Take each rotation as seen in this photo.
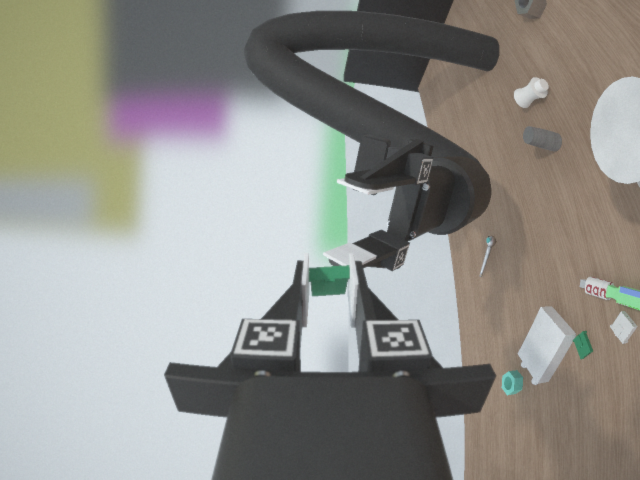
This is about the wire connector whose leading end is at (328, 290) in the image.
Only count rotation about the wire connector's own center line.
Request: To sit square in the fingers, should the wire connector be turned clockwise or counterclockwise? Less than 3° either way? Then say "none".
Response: Clockwise
